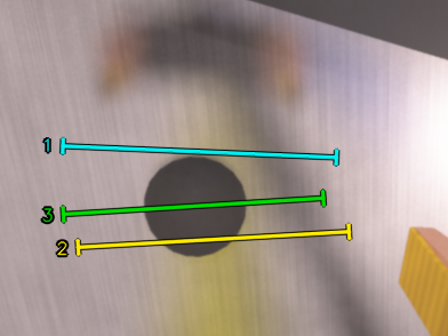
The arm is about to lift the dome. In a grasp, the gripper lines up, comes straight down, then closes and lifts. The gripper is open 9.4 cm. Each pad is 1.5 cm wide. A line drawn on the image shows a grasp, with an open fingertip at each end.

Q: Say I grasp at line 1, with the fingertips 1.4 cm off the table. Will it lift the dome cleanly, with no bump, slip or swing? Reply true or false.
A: false
